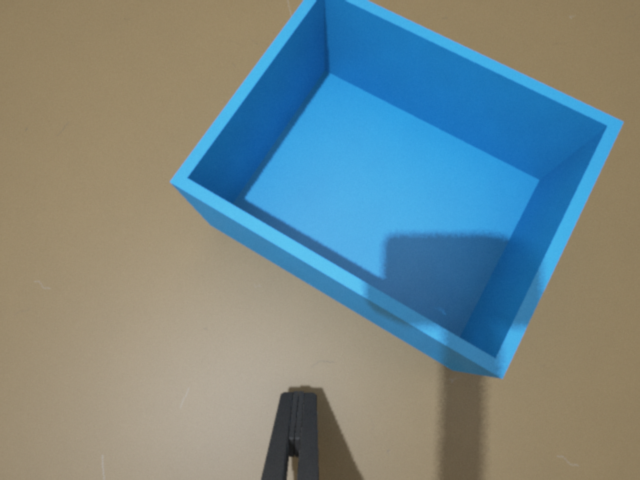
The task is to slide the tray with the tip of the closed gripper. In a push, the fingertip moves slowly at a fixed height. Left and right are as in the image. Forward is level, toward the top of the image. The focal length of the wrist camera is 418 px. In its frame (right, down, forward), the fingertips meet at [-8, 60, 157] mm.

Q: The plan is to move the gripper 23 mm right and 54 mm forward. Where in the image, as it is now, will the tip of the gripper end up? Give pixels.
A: [358, 259]

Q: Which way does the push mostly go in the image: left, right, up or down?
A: up

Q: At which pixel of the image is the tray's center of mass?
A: [386, 186]

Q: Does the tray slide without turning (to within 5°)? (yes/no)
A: yes
